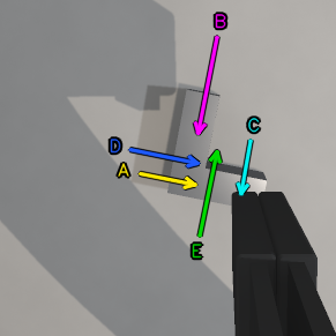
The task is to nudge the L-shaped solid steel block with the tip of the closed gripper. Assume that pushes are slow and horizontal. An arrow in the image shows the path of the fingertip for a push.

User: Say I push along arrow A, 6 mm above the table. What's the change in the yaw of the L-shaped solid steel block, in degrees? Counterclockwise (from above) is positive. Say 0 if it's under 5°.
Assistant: 24
